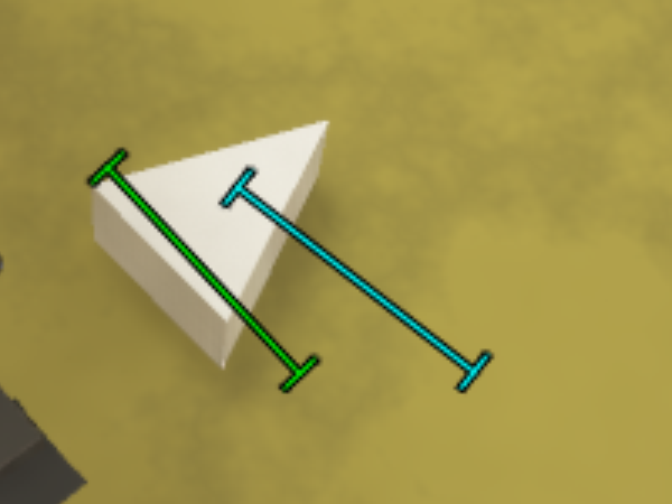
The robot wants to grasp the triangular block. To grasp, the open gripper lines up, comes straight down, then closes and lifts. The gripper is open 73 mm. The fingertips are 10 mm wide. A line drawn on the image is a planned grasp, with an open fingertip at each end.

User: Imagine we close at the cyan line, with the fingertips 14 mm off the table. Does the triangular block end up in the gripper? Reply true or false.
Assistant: false
